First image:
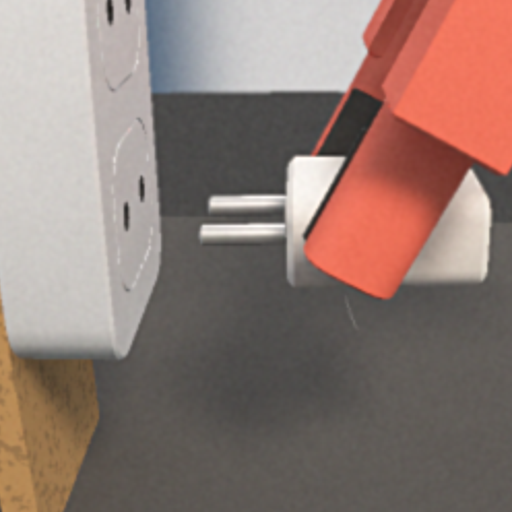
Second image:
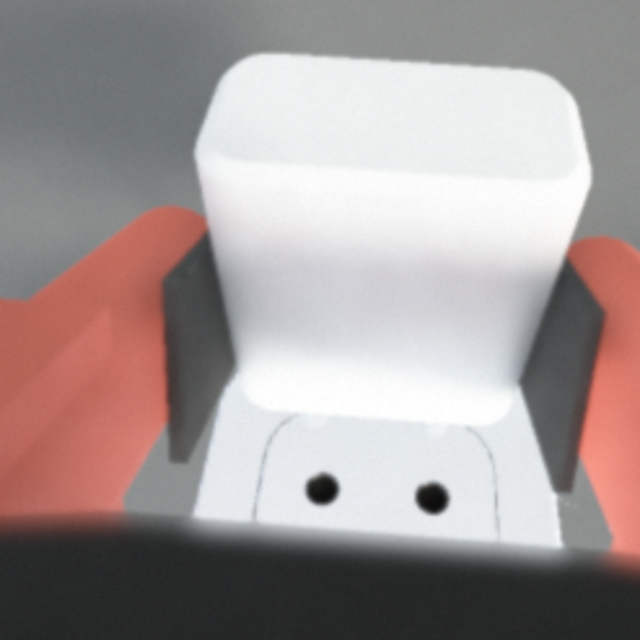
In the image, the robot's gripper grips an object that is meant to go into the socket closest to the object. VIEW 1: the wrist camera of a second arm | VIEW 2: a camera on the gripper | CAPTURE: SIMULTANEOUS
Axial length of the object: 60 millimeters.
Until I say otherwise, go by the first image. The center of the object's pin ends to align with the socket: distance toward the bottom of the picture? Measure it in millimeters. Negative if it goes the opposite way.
-4.3
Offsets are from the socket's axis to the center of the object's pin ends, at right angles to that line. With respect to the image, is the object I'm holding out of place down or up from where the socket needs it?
down
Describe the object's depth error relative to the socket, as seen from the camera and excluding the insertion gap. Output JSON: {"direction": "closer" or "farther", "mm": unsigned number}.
{"direction": "farther", "mm": 3.2}
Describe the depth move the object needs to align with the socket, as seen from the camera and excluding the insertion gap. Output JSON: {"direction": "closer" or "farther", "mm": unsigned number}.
{"direction": "closer", "mm": 3.2}
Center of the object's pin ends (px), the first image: (205, 220)
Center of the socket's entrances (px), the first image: (134, 202)
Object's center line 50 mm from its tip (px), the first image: (430, 217)
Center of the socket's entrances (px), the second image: (377, 493)
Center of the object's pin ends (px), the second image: (373, 421)
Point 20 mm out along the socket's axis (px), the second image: (382, 437)
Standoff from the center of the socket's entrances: 15.3 mm
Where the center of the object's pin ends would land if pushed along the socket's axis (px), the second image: (369, 464)
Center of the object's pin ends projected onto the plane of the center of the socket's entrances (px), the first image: (137, 221)
